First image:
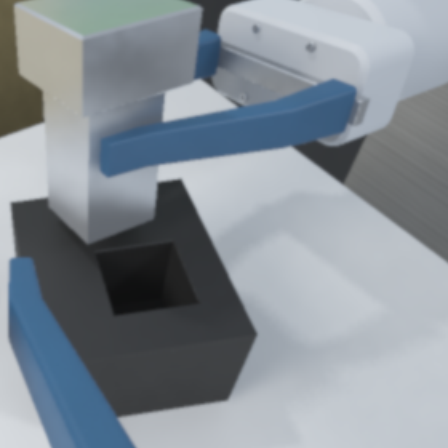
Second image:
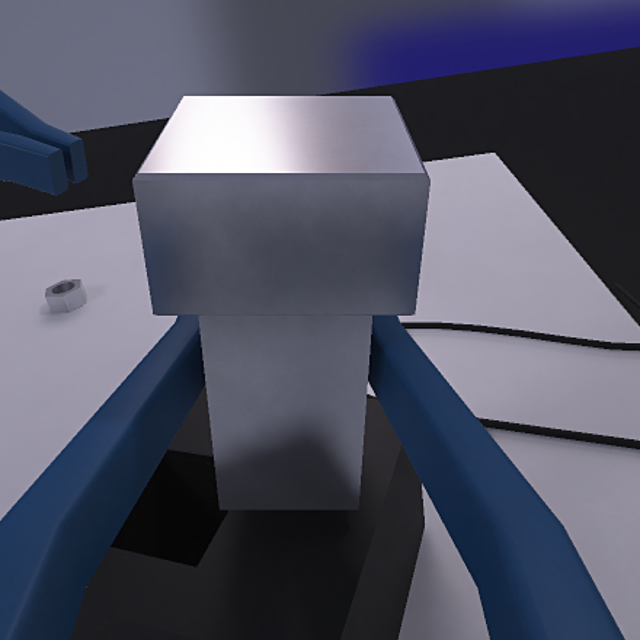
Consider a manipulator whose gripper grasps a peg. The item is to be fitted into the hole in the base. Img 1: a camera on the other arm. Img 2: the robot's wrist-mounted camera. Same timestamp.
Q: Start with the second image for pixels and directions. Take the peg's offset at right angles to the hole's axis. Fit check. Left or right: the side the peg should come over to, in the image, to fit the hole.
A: Left
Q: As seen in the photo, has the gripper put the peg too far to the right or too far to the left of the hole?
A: It has put it too far to the right.
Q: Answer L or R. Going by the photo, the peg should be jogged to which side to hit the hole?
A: L
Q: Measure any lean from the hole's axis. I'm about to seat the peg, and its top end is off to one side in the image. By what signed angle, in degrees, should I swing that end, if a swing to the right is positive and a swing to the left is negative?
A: -7°
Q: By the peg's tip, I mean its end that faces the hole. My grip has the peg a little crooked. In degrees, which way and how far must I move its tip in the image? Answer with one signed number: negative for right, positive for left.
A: -7°
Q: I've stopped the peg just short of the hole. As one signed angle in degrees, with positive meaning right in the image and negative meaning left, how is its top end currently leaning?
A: 7°
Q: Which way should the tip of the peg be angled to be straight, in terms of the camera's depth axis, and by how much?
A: Toward the camera, 6°
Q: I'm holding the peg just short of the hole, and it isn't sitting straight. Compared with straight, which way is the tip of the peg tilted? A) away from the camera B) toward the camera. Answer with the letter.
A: A
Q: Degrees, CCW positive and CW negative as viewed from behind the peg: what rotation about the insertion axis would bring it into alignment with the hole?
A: -20°
